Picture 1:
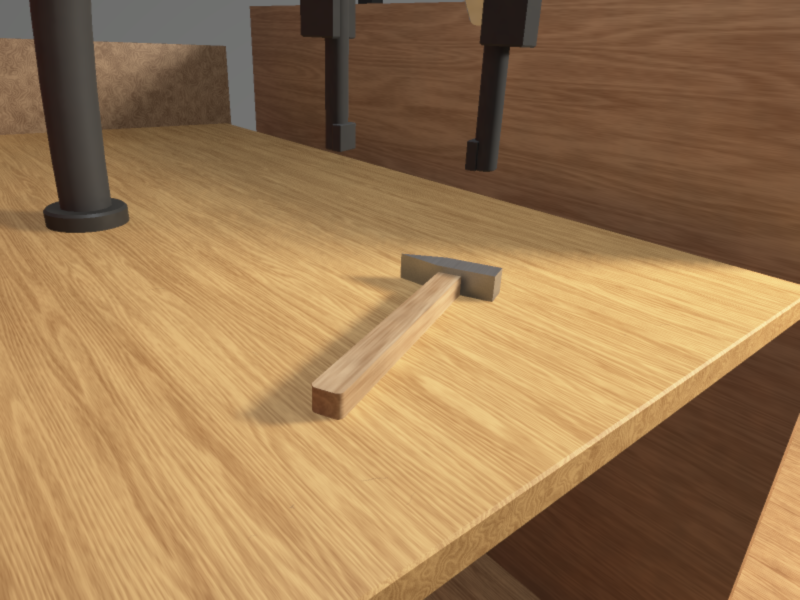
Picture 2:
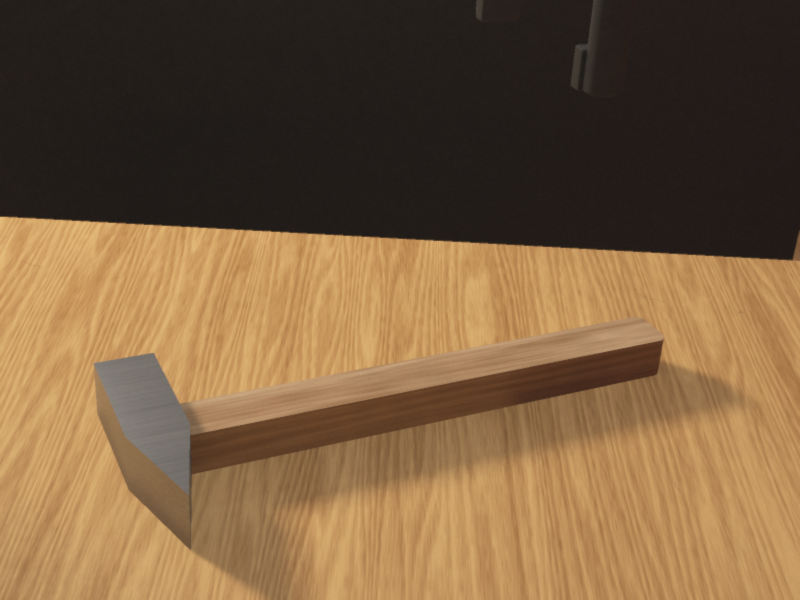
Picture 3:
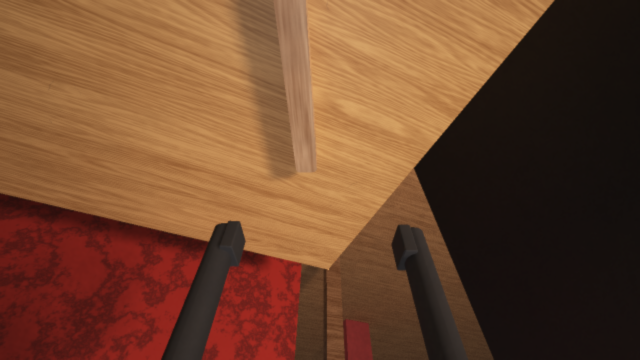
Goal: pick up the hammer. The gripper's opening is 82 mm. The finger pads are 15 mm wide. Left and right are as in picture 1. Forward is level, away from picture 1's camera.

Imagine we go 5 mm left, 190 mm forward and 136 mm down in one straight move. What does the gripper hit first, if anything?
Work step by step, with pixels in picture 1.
Path of the gripper's tip: [406, 158] to [393, 262]
Height above the table: 151 mm to 15 mm
After 216 mm, a finger hits the hammer at [441, 264].
Answer: The hammer
